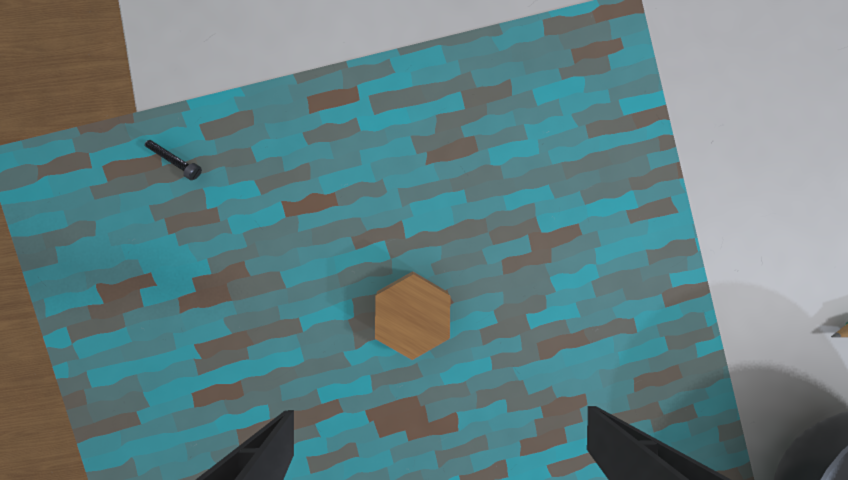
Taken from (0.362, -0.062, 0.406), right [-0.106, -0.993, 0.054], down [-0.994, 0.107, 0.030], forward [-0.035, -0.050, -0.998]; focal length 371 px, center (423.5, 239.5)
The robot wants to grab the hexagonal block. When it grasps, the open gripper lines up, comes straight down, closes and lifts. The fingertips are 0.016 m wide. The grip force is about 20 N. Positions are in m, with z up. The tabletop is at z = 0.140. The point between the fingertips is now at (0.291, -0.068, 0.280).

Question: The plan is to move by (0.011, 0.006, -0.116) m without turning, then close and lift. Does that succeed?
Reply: No.

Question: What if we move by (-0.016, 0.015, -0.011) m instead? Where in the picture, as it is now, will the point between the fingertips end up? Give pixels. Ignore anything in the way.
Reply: (406, 461)

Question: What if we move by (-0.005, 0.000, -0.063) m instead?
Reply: (431, 373)

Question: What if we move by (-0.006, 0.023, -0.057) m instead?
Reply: (386, 386)
